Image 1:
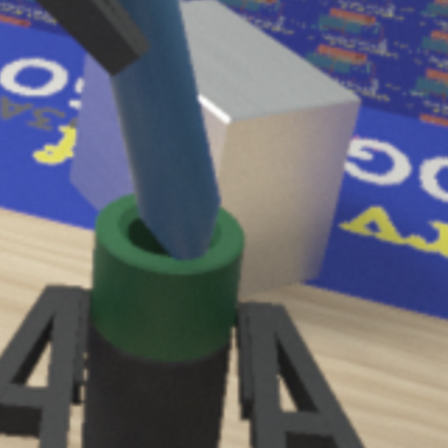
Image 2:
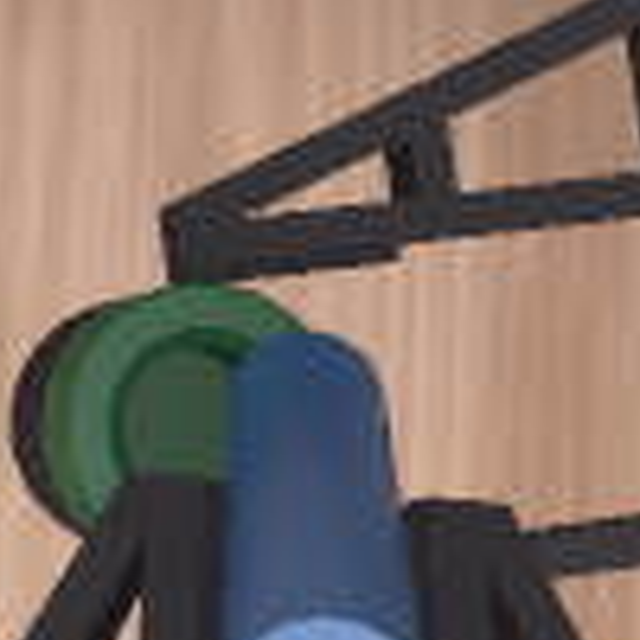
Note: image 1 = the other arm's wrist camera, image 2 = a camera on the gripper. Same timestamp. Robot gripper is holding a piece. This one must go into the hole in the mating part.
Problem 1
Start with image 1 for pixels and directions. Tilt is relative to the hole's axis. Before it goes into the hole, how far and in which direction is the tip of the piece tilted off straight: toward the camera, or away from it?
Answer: 12° toward the camera

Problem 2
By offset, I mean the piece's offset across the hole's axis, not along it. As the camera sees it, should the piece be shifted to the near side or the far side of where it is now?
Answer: the far side

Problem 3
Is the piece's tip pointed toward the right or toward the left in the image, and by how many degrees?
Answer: Toward the right, 17°

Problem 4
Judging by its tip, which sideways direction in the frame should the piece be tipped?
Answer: Left

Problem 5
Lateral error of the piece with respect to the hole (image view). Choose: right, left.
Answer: Right

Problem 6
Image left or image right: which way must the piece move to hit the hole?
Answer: Image left

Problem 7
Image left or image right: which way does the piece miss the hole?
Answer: Image right
